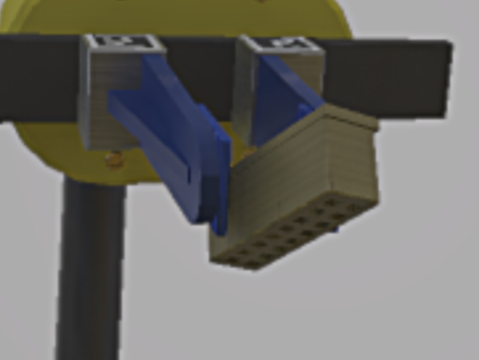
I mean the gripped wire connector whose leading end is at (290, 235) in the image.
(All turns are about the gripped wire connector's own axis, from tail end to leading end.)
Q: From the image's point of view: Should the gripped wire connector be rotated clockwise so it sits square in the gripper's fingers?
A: No
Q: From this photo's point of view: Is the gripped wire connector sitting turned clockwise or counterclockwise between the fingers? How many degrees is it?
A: 21° clockwise
